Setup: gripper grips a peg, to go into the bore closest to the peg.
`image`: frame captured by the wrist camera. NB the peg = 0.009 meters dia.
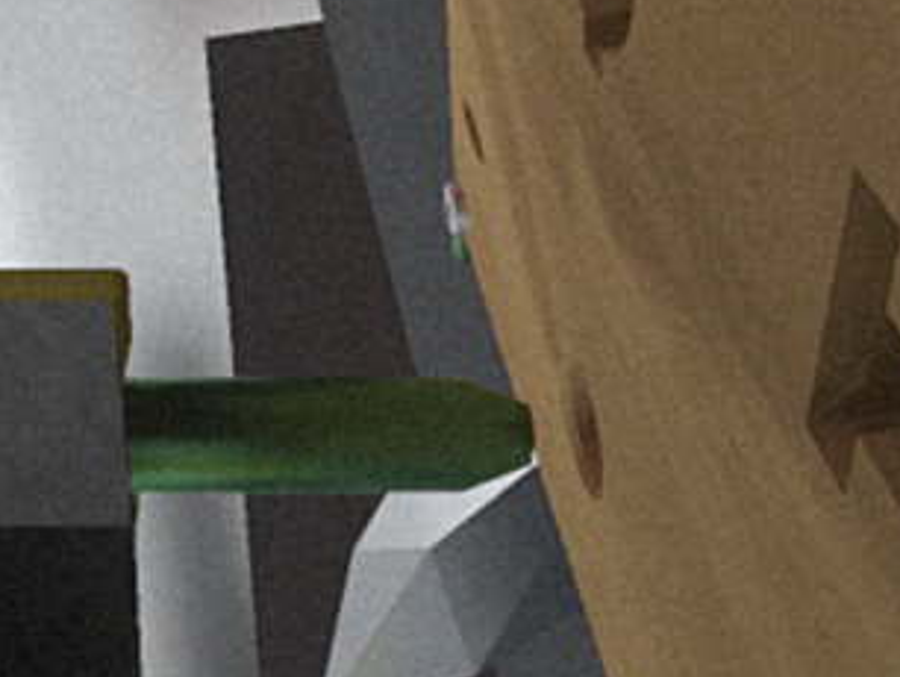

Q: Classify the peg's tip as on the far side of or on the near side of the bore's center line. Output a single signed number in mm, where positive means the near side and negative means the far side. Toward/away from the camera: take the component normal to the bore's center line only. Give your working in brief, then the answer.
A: Leading end at (528, 434), bore at (579, 419)
Gap along the axis ≈ 3.5 mm
Pushed straight in, it lands at (572, 427)
Its miss has a component of 9.0 px to the far side
Scale that way ≈ 2.5 px/mm
Offset = 9.0 / 2.5 = 3.6 mm
Answer: -3.6
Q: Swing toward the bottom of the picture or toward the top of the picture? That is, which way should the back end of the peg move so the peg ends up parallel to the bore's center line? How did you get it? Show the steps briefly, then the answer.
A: Leading end at (528, 434)
20 mm back along its center line: (277, 434)
If it were straight, that would be at (280, 472)
The difference has a component of 38.0 px toward the top of the picture
At about 12.97 px/mm, that's 38.0 / 12.97 = 2.9 mm
Its back end leans asin(2.9 / 20) = 8° that way, so its leading end points toward the bottom of the picture
Answer: down
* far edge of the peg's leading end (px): (523, 435)
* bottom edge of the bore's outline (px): (594, 490)
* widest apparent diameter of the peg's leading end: 63 px
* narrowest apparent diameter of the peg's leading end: 12 px
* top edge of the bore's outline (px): (565, 349)
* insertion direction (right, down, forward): [0.99, -0.15, 0.01]
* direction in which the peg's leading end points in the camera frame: [1.00, 0.00, 0.00]
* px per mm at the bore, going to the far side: 2.6
